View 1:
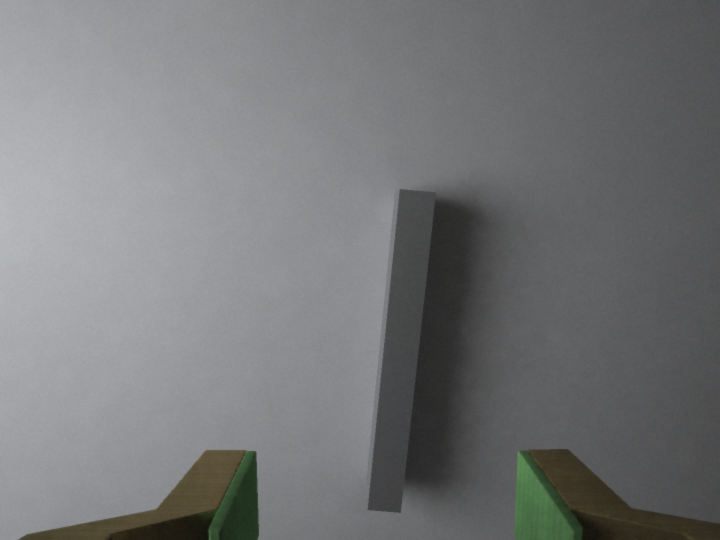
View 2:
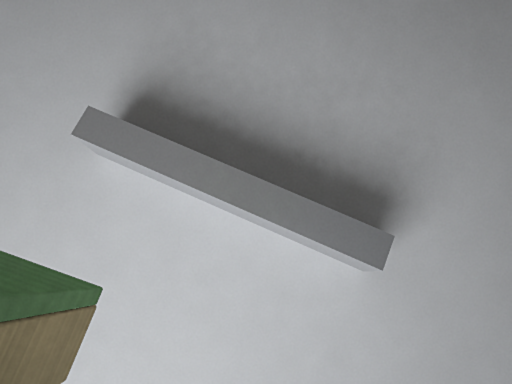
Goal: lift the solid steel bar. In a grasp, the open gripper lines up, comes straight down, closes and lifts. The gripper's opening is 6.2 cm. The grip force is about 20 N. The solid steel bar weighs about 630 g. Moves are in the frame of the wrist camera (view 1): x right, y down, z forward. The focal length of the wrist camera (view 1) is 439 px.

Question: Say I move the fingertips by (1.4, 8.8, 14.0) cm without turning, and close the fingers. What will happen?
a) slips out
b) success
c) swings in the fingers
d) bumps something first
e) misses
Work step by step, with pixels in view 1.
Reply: Open fingertips: (341, 523) and (451, 523)
Their height above the table: 1.1 cm
Way in: clear.
Between the pads: nothing. They close 0.8 cm to the side of it.
Answer: e
